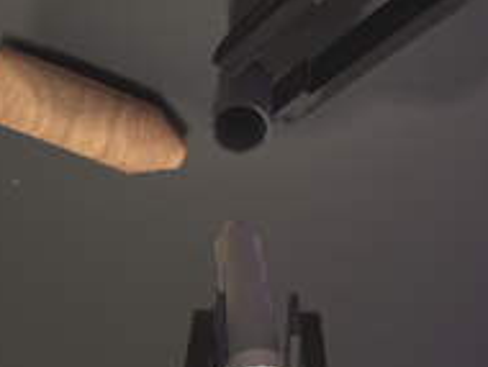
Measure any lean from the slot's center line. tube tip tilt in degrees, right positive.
-7
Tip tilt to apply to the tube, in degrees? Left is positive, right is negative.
-7°
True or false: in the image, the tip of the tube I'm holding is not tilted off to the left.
False
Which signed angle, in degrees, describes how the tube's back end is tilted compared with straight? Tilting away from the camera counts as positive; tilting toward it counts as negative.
-5°
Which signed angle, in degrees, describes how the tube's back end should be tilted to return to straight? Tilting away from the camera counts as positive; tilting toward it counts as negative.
+5°
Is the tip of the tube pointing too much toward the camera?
No
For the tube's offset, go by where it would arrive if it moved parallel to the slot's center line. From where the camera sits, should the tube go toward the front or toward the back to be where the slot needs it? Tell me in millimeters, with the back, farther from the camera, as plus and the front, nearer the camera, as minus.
-26 mm
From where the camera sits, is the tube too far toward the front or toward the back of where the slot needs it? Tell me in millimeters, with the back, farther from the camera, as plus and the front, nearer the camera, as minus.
+26 mm
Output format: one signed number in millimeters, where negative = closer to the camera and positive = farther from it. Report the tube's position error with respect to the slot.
26
